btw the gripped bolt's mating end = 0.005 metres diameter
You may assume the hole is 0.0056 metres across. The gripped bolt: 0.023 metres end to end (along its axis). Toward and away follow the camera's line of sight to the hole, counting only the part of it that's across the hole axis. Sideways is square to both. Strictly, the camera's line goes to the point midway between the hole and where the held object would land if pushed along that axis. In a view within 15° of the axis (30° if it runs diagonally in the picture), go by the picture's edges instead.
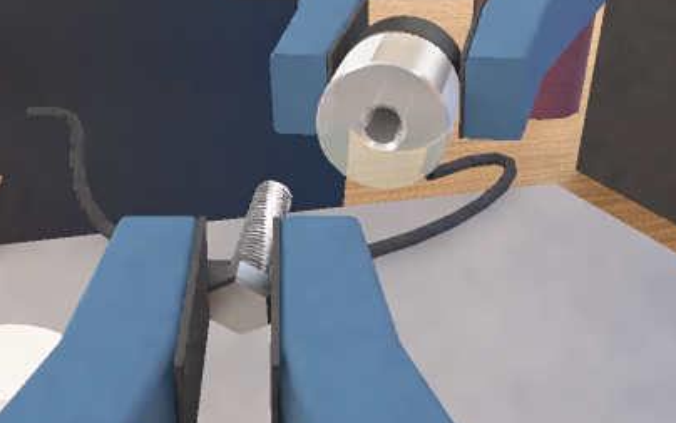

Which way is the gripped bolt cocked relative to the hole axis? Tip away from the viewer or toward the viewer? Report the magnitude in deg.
toward, 9°
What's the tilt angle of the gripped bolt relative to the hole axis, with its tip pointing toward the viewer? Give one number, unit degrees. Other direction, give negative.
9
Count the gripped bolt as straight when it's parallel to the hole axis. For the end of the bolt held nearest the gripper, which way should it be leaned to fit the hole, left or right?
left
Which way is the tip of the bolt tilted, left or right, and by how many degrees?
Left, 7 degrees
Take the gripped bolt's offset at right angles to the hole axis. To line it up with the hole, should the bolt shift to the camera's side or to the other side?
the camera's side
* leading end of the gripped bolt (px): (273, 196)
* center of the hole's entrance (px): (382, 127)
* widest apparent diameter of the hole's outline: 39 px
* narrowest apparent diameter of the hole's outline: 36 px
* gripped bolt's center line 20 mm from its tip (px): (242, 294)
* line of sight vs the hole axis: 23°
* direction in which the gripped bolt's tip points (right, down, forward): [0.17, -0.64, 0.75]
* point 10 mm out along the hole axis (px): (370, 153)
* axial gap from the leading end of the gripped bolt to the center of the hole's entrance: 26.2 mm
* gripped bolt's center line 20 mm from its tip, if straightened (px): (232, 266)
